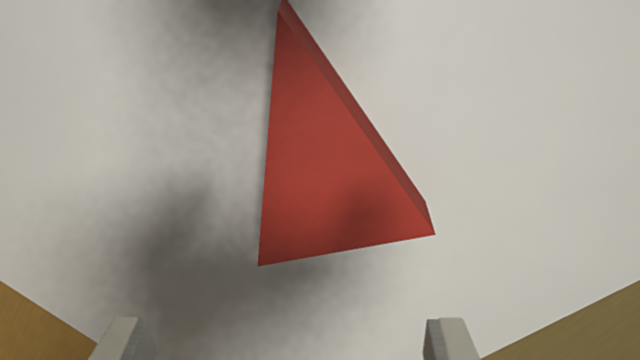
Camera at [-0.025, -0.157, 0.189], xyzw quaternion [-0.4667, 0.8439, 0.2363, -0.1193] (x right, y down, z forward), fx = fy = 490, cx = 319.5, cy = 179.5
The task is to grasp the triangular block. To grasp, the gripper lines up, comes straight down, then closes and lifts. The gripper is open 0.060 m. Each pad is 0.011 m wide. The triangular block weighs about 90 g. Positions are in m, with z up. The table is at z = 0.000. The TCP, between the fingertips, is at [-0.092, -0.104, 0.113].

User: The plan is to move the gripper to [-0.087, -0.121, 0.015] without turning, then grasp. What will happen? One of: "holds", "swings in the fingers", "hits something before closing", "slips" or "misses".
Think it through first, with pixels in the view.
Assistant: Open fingertips: [257, 110] and [415, 109]
Their height above the table: 0.015 m
Way in: clear.
The fingers overlap it by 0.010 m from their tips.
Width at the pads: 0.034 m
Once gripped, the pads press on it about 20° from head-on.
Weight: about 90 g
Center of mass: [326, 168], 0.027 m horizontally from the middle of where it's gripped
The pads can hold that.
Answer: holds
